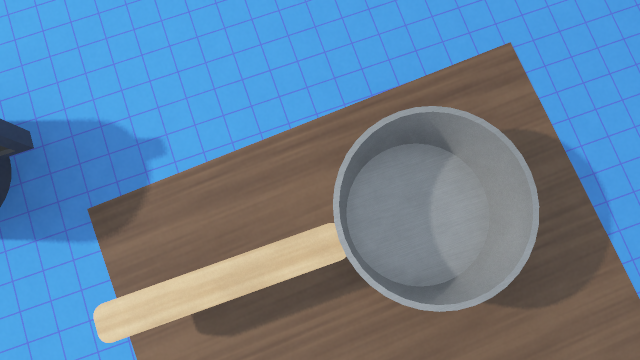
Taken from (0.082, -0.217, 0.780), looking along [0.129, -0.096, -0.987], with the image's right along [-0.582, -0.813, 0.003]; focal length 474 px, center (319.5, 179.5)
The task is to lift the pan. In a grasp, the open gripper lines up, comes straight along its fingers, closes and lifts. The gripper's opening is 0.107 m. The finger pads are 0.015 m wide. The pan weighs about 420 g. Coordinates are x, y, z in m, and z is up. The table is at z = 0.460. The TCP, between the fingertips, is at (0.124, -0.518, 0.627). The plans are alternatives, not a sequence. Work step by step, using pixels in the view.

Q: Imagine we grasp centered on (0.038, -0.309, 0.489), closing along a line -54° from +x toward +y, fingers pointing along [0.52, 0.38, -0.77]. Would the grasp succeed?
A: Open fingertips: (458, 313) and (504, 147)
Their height above the table: 0.029 m
Way in: clear.
The fingers overlap it by 0.033 m from their tips.
They meet a corner or a slope.
That's too steep for friction to hold.
Answer: No.

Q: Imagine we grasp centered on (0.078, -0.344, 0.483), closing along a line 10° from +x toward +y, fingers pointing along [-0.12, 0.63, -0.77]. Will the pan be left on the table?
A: Open fingertips: (420, 90) and (546, 203)
Their height above the table: 0.023 m
Way in: clear.
The fingers overlap it by 0.005 m from their tips.
They only catch its edge, so the first finger pushes it aside.
Answer: Yes.
